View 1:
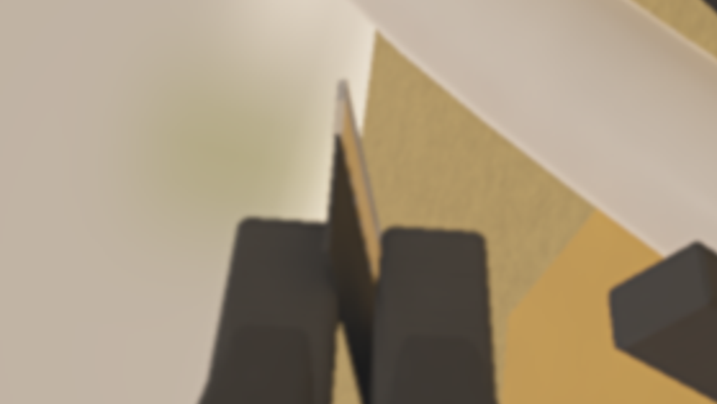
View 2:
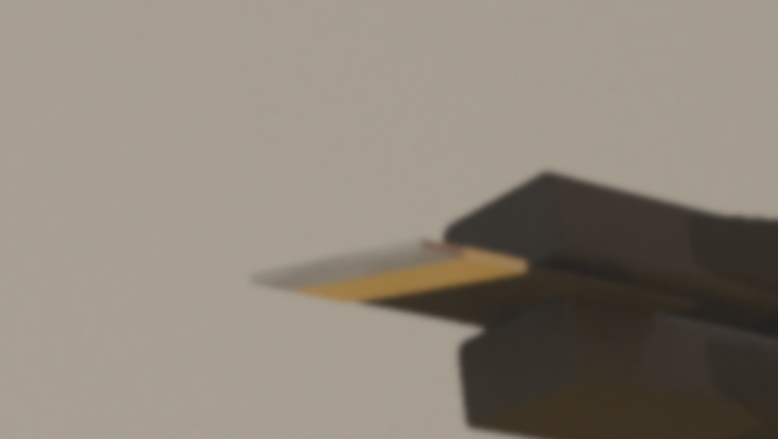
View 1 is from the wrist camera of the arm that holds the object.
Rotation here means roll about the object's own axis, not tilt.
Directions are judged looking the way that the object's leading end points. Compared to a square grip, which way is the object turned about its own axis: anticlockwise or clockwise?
Anticlockwise
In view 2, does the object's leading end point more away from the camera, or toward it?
Toward
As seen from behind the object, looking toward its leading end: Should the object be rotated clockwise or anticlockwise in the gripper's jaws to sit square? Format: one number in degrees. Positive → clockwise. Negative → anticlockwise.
14.5
